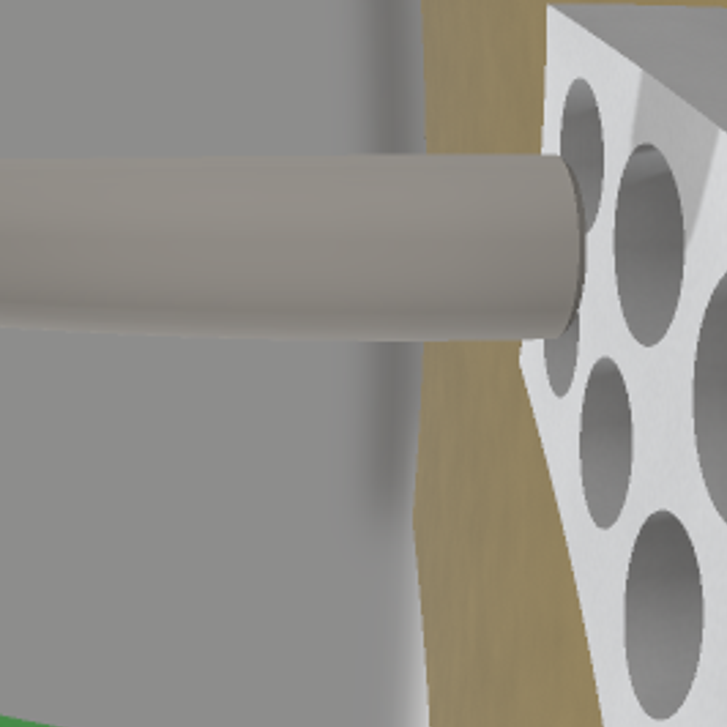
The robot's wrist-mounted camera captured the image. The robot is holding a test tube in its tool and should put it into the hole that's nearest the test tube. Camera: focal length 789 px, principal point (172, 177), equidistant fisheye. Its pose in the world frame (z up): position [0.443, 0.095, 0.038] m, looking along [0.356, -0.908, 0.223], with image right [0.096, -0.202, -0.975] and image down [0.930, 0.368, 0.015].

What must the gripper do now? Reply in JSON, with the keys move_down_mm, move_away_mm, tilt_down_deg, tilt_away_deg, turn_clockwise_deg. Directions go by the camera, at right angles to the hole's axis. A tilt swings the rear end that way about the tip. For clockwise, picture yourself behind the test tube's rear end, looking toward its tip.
{"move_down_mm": 0.1, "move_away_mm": -0.3, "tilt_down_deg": 1, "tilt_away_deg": 0, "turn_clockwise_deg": 0}
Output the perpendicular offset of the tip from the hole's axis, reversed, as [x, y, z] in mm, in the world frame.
[0.0, 0.3, 0.0]
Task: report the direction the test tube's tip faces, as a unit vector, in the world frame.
[0.01, 0.00, -1.00]
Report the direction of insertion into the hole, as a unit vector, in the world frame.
[0.00, 0.00, -1.00]
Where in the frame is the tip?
(563, 246)
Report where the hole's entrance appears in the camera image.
(645, 245)
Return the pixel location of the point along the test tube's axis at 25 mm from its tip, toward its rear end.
(311, 247)
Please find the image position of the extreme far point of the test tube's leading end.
(543, 247)
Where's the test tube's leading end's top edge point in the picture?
(561, 163)
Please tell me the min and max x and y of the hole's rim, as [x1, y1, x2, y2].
[613, 143, 684, 346]
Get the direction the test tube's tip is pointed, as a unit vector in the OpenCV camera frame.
[0.98, -0.01, -0.22]
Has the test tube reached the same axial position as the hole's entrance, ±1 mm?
No
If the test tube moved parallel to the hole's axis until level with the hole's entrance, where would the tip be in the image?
(644, 244)
